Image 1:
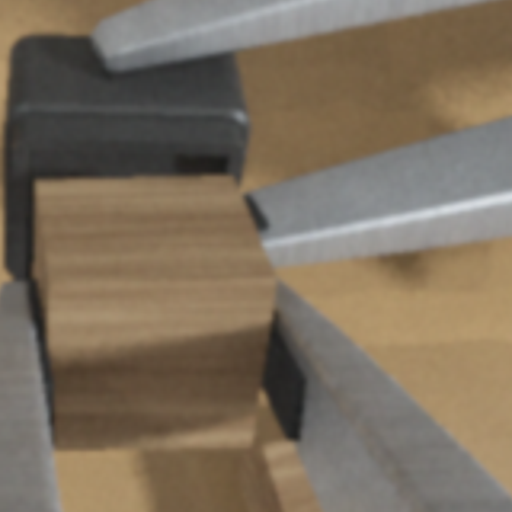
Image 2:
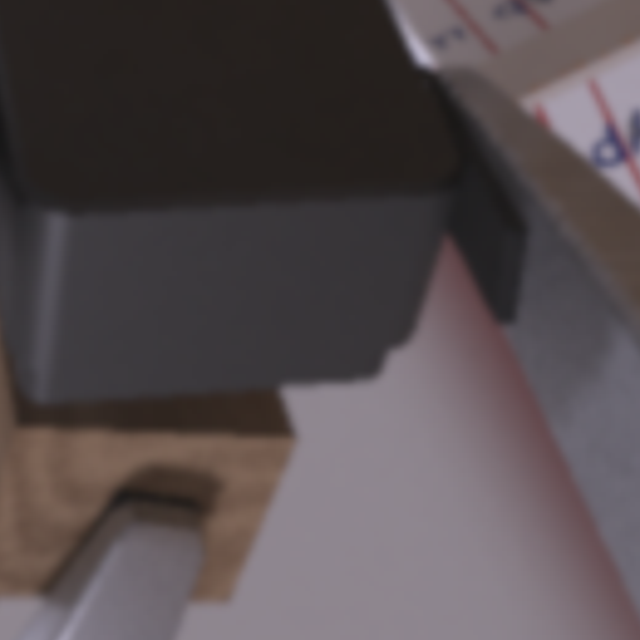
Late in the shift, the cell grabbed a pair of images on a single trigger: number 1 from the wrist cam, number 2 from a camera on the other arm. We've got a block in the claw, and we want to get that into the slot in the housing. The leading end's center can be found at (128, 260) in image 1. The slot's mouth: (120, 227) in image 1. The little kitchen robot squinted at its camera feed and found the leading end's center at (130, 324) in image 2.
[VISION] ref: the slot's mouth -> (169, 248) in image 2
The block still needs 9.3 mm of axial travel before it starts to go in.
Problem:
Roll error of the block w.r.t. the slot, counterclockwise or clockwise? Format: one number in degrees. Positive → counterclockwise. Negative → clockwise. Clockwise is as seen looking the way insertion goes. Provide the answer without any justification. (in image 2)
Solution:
0

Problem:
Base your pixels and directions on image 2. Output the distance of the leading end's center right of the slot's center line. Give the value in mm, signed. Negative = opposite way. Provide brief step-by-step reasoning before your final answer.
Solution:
Leading end at (130, 324), slot at (169, 248)
Gap along the axis ≈ 9.3 mm
Pushed straight in, it lands at (140, 254)
Its miss has a component of 27.2 px left
Scale that way ≈ 11.69 px/mm
Offset = 27.2 / 11.69 = 2.3 mm
Final answer: -2.3

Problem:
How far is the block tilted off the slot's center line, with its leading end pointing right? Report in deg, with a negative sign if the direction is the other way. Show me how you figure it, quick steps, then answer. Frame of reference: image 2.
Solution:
Leading end at (130, 324)
20 mm back along its center line: (80, 473)
If it were straight, that would be at (109, 458)
The difference has a component of 25.4 px left
At about 10.49 px/mm, that's 25.4 / 10.49 = 2.4 mm
Its tail end leans asin(2.4 / 20) = 7° that way, so its leading end points right
Final answer: 7

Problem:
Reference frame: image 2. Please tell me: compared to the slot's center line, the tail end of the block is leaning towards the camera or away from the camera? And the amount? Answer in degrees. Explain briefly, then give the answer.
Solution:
Leading end at (130, 324)
20 mm back along its center line: (80, 473)
If it were straight, that would be at (109, 458)
The difference has a component of 22.7 px towards the camera
At about 8.83 px/mm, that's 22.7 / 8.83 = 2.6 mm
Its tail end leans asin(2.6 / 20) = 7° that way, so its leading end points away from the camera
Final answer: Towards, 7°
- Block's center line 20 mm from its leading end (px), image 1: (152, 357)
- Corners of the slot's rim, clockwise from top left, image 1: (28, 149), (229, 155), (205, 298), (24, 291)
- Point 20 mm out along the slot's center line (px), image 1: (126, 333)
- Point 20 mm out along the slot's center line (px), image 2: (145, 392)
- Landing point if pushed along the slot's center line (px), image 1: (126, 213)

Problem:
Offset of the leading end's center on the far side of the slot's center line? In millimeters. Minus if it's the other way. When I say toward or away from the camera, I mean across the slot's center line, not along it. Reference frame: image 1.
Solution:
-2.5
